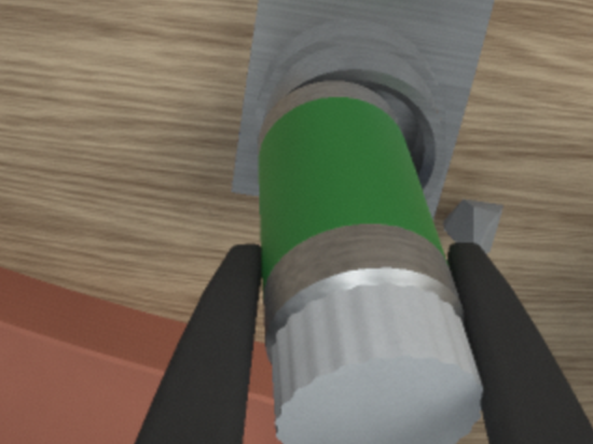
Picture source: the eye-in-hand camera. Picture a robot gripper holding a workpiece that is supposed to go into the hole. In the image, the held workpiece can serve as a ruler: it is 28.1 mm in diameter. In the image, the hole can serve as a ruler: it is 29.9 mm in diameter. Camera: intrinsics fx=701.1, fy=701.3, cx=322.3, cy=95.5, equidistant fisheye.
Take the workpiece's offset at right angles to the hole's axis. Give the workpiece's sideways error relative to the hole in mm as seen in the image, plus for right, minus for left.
-4.8 mm

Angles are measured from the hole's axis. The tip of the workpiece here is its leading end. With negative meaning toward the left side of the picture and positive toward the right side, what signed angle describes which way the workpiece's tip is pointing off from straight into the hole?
-5°

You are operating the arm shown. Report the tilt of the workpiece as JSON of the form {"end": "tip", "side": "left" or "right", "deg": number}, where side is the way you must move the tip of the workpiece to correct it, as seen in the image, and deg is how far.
{"end": "tip", "side": "right", "deg": 5}

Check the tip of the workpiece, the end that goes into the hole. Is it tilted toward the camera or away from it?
Toward the camera

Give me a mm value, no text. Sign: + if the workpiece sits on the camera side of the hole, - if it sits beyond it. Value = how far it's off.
5.4

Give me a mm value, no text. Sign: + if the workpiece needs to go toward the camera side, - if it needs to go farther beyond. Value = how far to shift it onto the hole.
-5.4

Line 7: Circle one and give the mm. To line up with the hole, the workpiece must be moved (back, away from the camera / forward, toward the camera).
Back, away from the camera, 5.4 mm
